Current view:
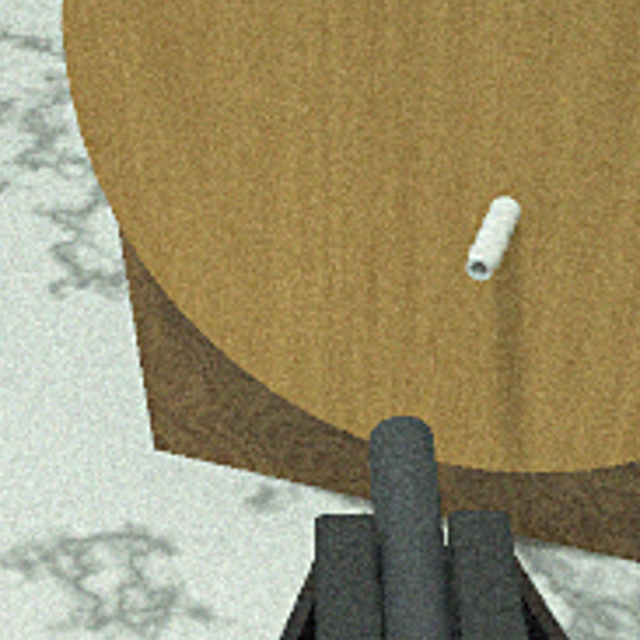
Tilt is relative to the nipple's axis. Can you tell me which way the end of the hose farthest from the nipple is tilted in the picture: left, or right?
Right

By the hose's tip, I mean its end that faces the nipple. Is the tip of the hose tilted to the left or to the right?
The tip is tilted to the left.

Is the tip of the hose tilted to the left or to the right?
The tip is tilted to the left.

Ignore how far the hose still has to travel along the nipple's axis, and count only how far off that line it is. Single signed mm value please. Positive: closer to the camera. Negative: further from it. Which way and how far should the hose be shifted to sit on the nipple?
10.4
